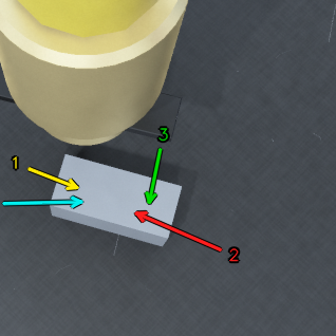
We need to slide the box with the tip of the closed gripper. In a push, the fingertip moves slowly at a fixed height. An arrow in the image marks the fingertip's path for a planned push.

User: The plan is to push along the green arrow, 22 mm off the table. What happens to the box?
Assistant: It slides, and turns clockwise by about 20° (seen from above).
